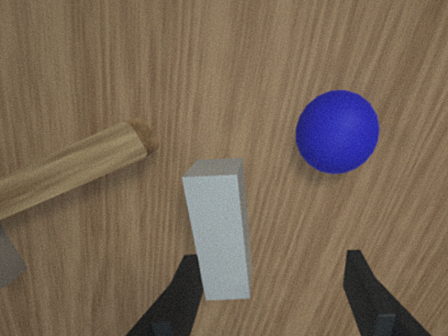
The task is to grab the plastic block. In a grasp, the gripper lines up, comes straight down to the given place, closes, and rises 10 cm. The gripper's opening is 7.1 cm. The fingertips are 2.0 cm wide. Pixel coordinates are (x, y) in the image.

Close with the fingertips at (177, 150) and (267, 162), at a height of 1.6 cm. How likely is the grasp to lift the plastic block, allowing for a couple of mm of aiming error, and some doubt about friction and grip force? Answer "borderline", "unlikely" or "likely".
borderline
